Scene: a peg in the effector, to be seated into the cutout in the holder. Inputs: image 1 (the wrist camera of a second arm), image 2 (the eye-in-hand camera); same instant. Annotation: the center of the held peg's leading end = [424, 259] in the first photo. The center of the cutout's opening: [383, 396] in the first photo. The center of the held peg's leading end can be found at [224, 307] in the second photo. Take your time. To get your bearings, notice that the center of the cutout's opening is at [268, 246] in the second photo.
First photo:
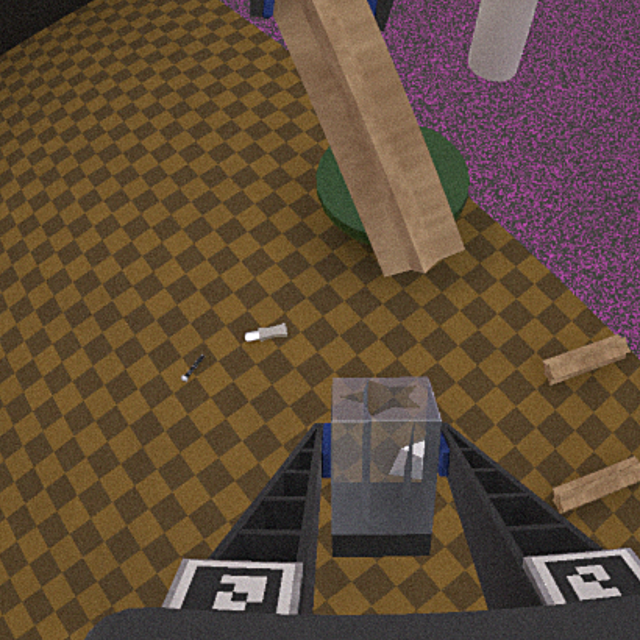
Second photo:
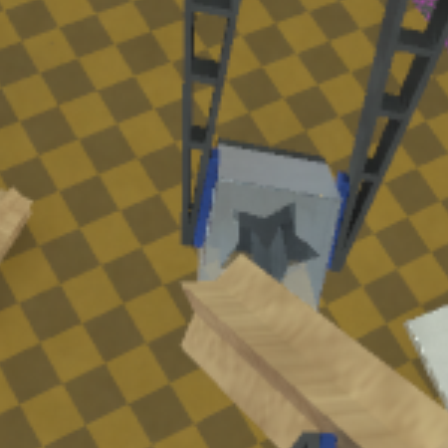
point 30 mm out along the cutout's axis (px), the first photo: [386, 280]
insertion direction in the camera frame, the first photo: [0.00, 0.93, 0.36]
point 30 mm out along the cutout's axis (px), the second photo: [275, 293]
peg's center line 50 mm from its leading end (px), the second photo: [358, 426]
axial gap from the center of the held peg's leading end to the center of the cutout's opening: 34.5 mm
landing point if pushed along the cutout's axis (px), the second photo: [223, 251]
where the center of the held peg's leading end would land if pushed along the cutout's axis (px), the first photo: [418, 391]
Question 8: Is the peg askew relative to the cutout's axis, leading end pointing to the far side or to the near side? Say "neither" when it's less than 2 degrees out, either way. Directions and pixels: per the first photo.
far side
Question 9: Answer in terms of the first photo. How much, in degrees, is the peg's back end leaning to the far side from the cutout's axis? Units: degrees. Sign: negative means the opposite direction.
-4
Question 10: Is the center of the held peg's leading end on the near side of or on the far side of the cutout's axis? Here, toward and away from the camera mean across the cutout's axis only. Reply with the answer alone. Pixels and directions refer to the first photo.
far side
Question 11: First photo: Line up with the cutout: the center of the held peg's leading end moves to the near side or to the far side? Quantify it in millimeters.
near side, 3.7 mm
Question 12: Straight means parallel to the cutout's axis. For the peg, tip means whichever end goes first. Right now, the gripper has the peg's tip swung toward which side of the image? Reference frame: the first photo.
Right
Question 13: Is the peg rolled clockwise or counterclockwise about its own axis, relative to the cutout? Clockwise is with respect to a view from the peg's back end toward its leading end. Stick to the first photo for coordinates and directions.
counterclockwise
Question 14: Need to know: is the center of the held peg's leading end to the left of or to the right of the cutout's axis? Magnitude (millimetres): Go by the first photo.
right, 8.8 mm
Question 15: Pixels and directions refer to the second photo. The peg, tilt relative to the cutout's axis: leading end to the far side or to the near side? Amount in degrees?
near side, 4 degrees
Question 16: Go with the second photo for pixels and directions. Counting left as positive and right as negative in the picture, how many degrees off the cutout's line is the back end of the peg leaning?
-22°
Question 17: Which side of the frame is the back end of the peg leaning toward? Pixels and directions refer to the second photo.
Right
